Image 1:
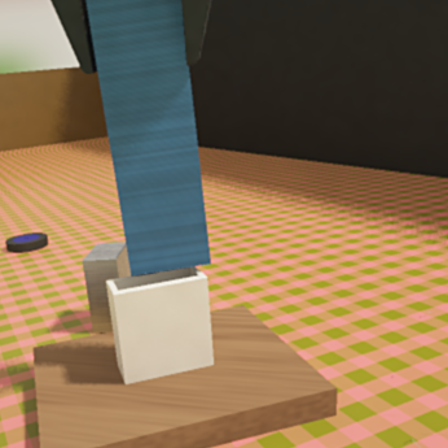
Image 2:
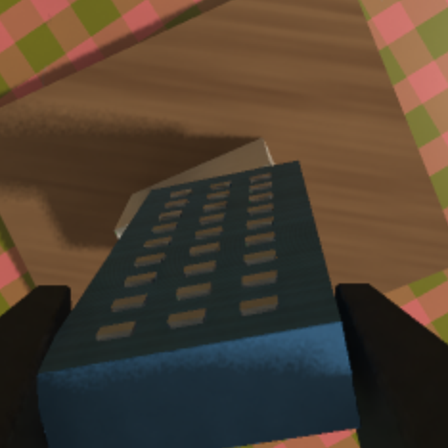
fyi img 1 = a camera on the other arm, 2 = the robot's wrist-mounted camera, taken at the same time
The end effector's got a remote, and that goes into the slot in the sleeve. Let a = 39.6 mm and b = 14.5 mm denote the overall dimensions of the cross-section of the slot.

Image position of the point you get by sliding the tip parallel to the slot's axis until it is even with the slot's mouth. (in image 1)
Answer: (170, 271)
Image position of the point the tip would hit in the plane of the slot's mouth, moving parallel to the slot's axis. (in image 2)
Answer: (229, 198)
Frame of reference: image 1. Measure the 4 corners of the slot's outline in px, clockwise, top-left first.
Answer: (112, 281), (190, 266), (199, 275), (117, 290)
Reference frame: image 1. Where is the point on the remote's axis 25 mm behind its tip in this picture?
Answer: (163, 216)
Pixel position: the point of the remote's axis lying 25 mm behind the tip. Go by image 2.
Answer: (225, 222)
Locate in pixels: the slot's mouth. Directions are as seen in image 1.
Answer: (155, 278)
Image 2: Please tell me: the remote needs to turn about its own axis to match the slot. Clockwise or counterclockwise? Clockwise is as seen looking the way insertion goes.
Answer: Counterclockwise
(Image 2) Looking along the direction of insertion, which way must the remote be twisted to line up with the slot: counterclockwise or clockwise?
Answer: counterclockwise
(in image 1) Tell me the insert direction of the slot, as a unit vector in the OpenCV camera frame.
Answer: [0.10, 0.94, 0.32]
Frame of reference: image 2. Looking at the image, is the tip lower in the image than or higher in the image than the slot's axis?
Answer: Higher
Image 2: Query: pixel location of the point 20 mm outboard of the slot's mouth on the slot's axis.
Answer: (204, 251)
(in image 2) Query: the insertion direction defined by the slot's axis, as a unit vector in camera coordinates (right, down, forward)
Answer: [0.07, -0.22, 0.97]
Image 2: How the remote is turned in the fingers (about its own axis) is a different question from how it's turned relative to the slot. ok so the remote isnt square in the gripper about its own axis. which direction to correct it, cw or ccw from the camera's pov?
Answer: cw
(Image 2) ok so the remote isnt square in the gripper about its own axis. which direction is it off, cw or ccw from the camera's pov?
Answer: ccw
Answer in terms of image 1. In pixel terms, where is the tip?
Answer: (170, 265)
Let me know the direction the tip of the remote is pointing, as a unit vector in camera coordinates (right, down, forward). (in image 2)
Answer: [0.11, -0.20, 0.97]
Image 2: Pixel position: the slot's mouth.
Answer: (206, 231)
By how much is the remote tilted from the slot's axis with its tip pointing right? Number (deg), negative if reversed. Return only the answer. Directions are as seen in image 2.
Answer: 2
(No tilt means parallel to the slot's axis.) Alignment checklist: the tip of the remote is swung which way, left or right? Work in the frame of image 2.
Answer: right
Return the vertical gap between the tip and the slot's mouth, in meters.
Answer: 0.003
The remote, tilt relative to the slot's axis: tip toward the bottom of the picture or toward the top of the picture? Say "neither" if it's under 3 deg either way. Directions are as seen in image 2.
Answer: neither
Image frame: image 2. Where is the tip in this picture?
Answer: (229, 200)
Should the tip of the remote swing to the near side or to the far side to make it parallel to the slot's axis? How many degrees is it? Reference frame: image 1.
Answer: 1 deg to the far side
